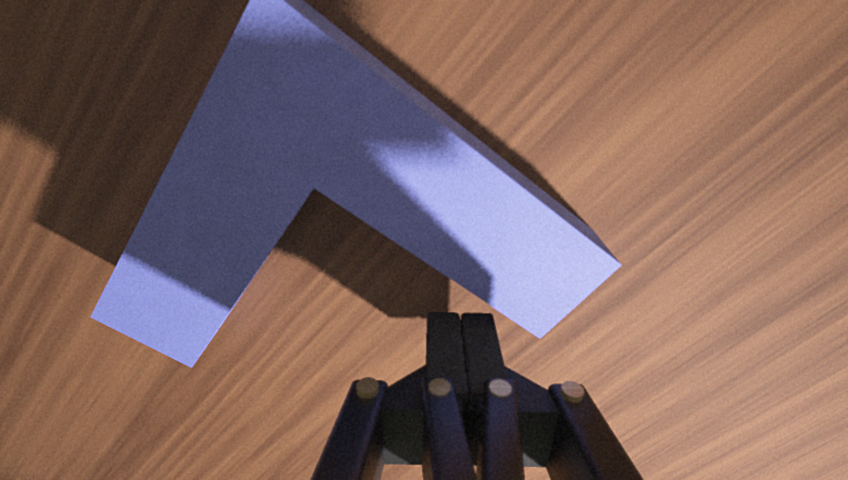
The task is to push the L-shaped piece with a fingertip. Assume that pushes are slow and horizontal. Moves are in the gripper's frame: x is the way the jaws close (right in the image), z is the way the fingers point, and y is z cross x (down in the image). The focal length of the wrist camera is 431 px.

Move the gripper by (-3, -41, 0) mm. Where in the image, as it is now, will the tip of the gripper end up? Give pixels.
(454, 205)

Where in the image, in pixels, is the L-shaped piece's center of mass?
(335, 204)

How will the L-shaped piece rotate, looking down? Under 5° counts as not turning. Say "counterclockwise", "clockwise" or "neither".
counterclockwise
